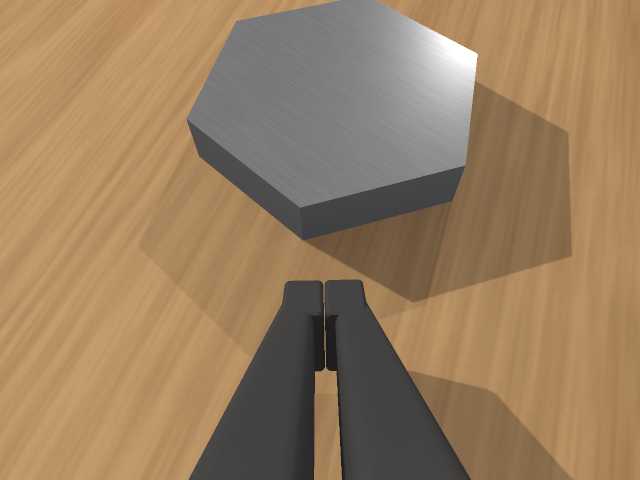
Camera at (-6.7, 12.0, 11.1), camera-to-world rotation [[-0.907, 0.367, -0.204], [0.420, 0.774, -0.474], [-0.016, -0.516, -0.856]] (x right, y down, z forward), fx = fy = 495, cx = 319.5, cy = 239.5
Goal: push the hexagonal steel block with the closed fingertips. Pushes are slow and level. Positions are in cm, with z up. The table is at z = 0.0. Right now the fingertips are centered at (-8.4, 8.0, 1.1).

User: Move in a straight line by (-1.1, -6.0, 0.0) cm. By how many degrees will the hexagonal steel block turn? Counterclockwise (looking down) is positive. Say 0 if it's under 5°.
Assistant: -25

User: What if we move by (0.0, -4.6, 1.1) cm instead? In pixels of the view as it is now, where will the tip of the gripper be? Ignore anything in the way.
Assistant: (243, 130)

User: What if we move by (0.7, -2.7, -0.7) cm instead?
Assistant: (255, 237)

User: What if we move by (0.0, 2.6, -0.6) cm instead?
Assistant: (379, 427)
